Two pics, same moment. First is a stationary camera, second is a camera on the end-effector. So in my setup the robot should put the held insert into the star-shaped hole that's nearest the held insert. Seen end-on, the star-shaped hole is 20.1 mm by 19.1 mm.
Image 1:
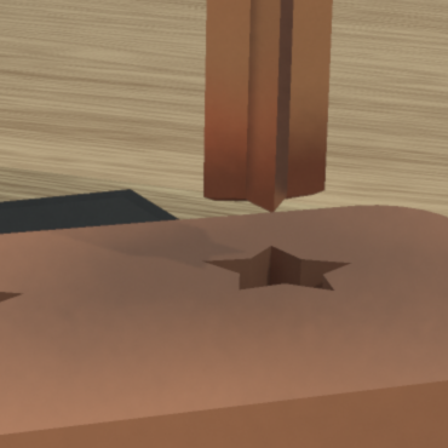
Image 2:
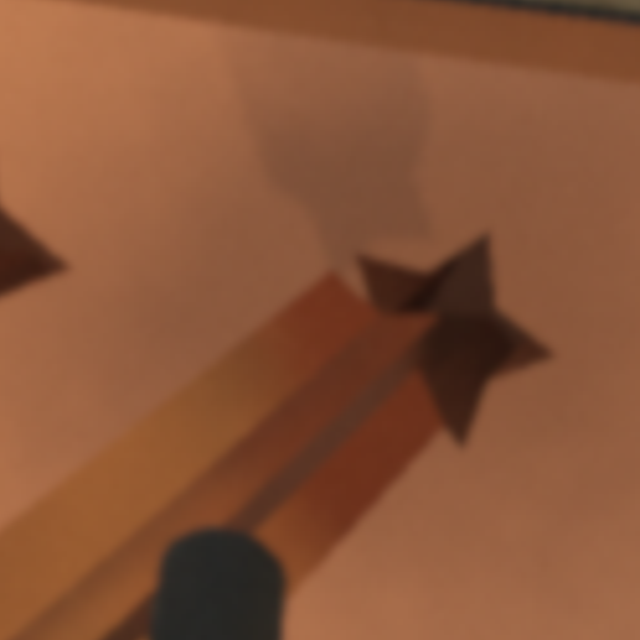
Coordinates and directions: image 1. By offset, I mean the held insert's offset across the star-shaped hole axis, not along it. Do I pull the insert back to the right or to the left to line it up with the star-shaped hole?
right
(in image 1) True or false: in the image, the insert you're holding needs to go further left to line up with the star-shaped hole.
False
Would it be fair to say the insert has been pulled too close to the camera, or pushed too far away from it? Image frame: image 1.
pulled
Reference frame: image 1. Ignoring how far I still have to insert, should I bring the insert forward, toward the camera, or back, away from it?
I should bring it back.
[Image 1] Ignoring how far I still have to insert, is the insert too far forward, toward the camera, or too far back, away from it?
It's too far forward.
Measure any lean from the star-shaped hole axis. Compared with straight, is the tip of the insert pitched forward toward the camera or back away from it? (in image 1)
The tip is pitched back away from the camera.
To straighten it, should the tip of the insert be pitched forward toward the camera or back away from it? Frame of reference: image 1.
The tip should be pitched forward toward the camera.
